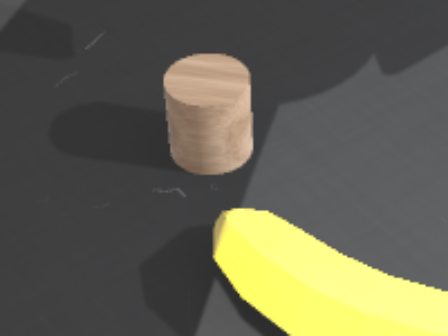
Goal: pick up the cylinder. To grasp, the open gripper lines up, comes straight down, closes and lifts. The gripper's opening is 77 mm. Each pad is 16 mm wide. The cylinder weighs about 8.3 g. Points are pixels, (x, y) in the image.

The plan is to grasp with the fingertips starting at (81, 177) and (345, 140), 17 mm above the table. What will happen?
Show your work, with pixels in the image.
Way in: clear.
Between the pads: nothing. They close 4 mm to the side of it.
Answer: The fingers miss it, and close on air.
